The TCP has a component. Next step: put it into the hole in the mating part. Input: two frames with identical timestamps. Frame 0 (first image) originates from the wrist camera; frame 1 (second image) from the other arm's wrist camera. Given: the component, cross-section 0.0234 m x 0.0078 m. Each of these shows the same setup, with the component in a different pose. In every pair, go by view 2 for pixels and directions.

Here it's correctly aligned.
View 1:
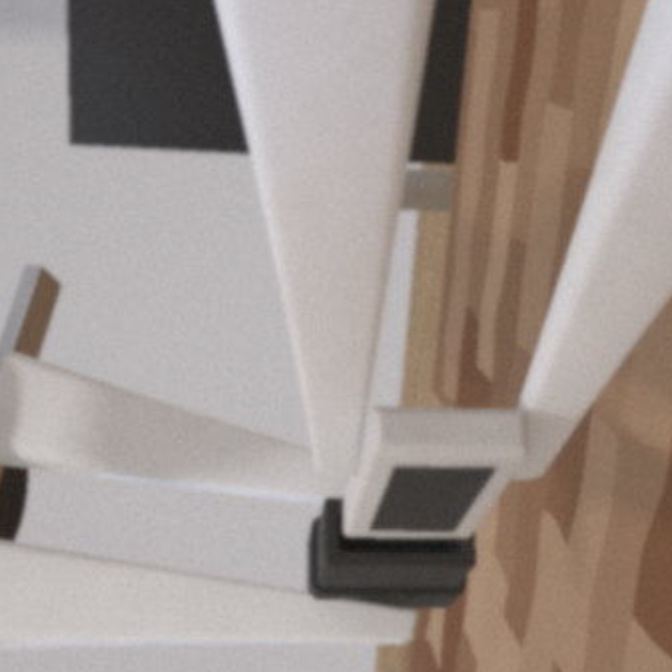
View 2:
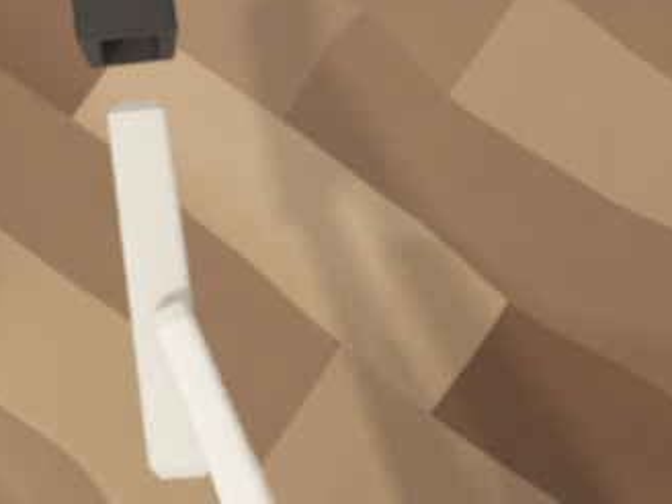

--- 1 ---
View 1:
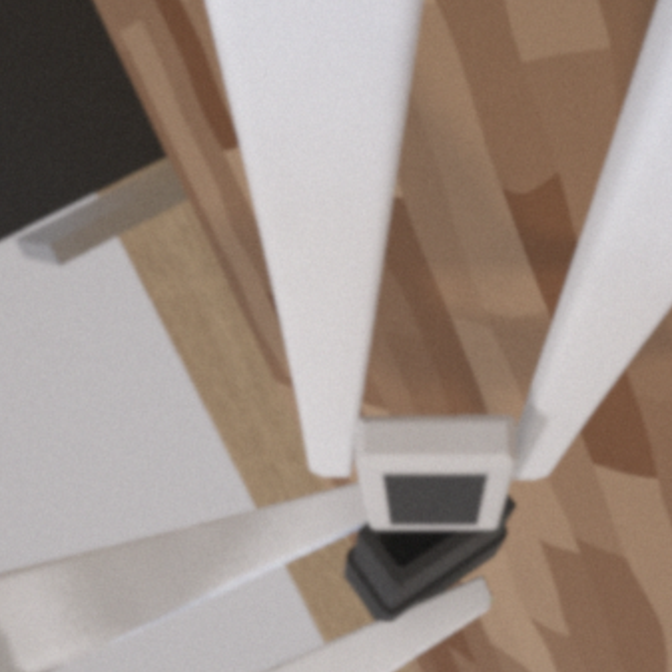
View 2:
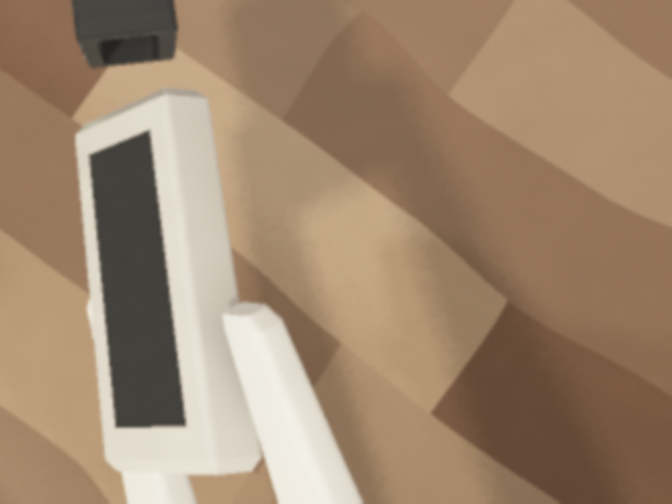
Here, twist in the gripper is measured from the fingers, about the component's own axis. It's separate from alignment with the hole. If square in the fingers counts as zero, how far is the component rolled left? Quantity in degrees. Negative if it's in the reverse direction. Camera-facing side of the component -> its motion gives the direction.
-2
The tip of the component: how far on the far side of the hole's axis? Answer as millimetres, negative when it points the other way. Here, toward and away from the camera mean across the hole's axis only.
-2.2
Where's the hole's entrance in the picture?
[129, 50]
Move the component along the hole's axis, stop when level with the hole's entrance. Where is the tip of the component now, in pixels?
[129, 48]

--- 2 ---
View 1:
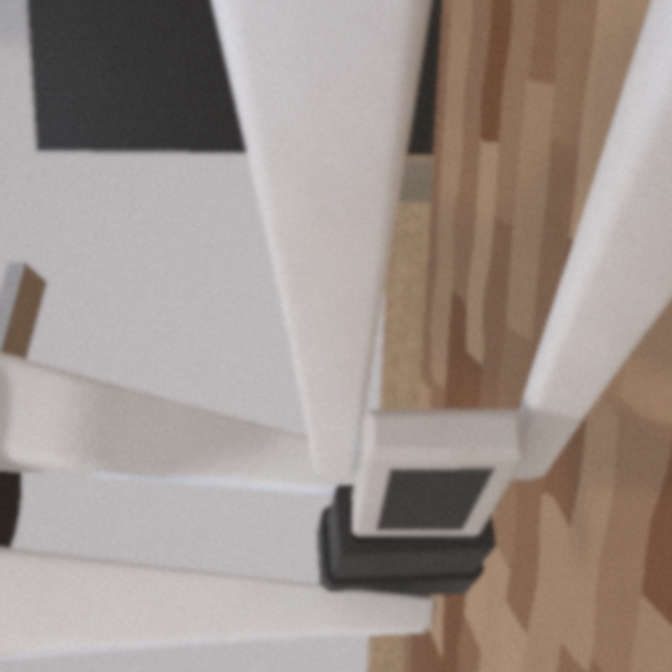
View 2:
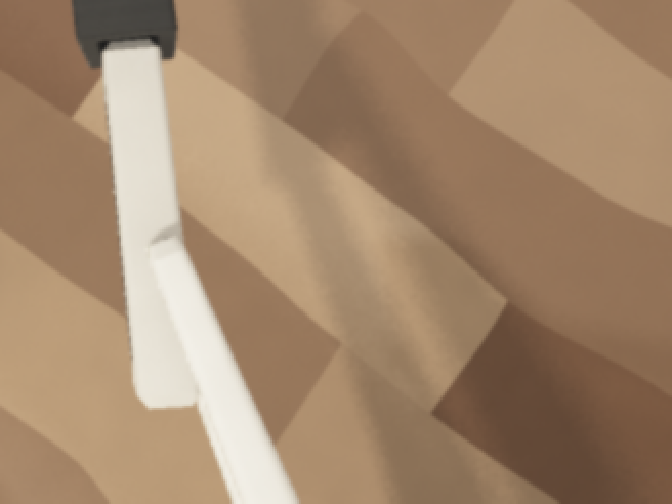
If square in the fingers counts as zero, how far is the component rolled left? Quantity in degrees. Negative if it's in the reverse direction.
0
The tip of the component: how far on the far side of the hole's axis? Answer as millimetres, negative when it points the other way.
-0.1
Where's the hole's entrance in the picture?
[129, 50]
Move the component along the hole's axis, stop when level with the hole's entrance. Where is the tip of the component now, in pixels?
[127, 51]

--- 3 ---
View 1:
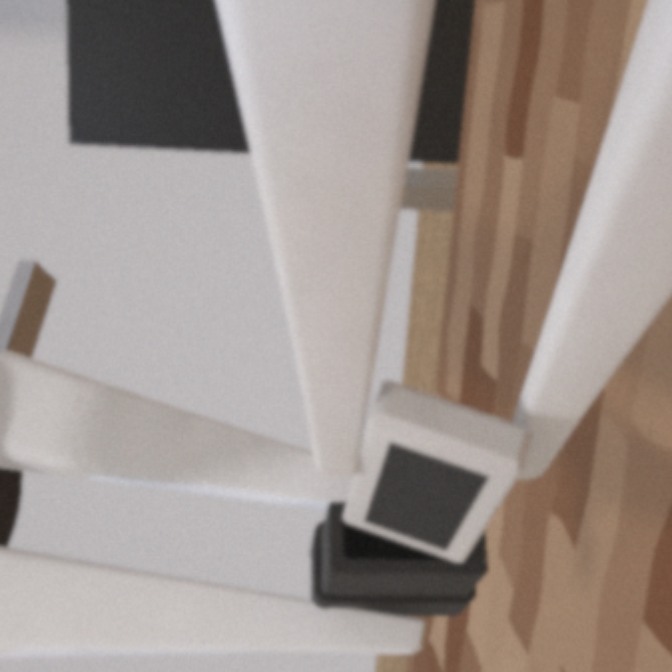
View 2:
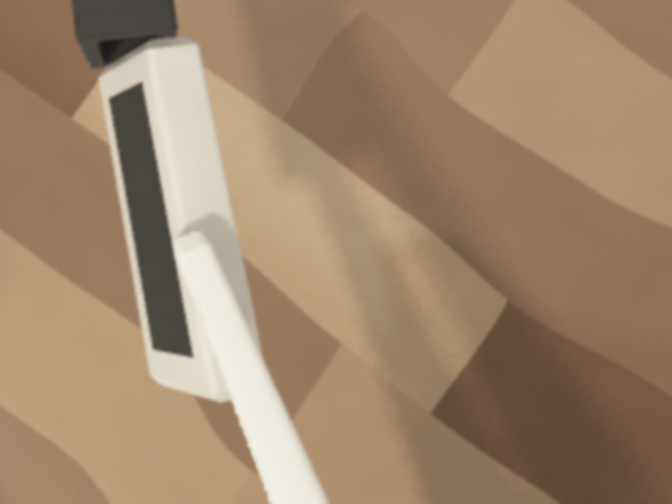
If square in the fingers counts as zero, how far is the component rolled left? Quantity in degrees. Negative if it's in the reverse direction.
-20
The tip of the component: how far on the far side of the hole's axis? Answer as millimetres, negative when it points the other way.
-0.1
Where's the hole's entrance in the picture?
[129, 50]
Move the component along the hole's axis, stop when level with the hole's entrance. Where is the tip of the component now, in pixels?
[143, 49]

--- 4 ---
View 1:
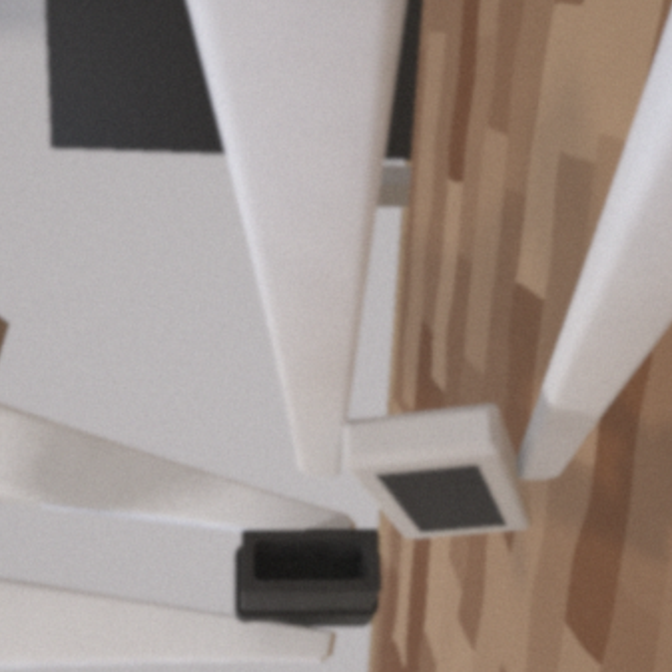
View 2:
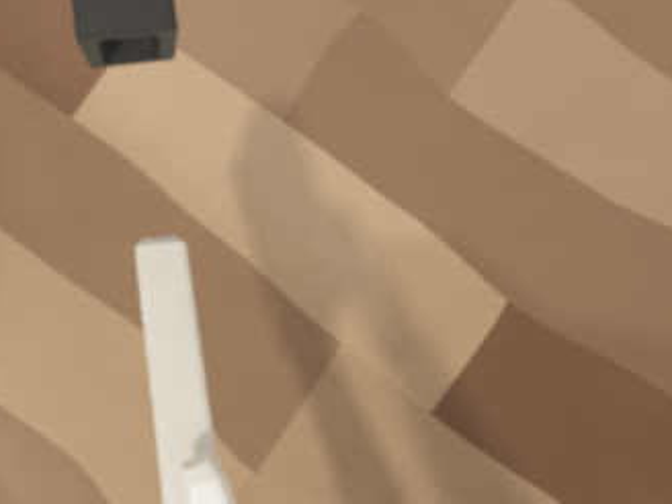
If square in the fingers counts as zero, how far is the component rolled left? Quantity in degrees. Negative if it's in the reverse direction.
0
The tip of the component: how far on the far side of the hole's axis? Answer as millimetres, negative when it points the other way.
26.8
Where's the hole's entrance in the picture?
[129, 50]
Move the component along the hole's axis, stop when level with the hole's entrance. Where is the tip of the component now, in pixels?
[137, 74]
